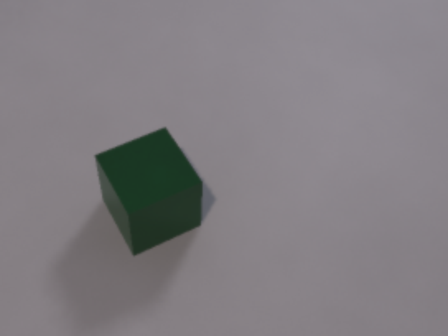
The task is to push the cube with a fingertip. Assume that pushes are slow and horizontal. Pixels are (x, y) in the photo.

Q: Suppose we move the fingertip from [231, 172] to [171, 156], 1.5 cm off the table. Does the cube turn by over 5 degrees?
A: Yes.

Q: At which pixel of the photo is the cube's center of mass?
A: [149, 191]
